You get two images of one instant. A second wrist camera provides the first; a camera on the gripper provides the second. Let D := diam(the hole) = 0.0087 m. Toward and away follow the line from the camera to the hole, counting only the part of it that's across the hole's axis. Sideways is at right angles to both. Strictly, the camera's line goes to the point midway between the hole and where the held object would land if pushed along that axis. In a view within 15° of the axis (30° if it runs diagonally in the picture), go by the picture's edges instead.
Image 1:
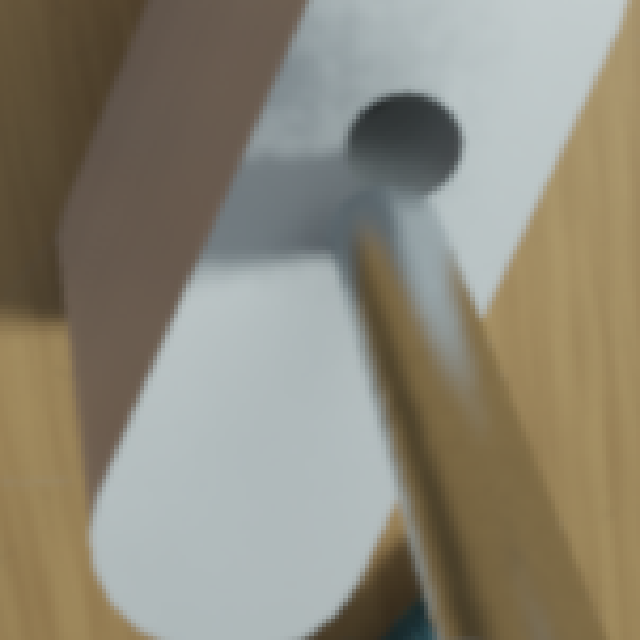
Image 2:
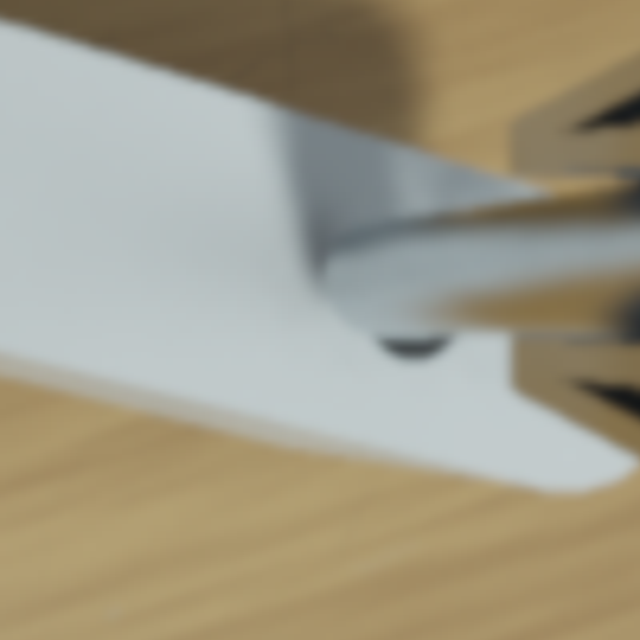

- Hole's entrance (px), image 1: (404, 147)
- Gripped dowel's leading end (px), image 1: (385, 233)
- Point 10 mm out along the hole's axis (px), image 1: (446, 215)
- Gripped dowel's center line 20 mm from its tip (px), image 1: (457, 451)
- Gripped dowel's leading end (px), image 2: (379, 279)
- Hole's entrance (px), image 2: (415, 302)
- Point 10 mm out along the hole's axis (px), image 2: (486, 304)
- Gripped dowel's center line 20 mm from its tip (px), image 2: (486, 271)
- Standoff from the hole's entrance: 3.9 mm
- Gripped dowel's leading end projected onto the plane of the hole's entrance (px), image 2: (354, 279)
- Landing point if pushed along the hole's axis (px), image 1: (371, 206)
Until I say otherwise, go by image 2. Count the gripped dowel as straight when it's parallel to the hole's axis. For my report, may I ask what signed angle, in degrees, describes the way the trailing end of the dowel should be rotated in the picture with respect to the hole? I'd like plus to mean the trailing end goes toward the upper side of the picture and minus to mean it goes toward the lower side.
-2°
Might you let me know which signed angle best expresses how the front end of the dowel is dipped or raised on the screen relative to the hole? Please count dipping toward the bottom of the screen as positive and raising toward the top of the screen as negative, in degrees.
+2°
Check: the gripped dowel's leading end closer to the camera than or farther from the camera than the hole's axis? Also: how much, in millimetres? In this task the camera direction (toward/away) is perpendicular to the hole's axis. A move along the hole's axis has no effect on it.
5.0 mm closer
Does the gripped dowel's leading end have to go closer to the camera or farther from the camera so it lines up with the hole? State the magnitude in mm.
5.0 mm farther
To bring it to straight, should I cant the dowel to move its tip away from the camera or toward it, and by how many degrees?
Tip toward the camera, 9°
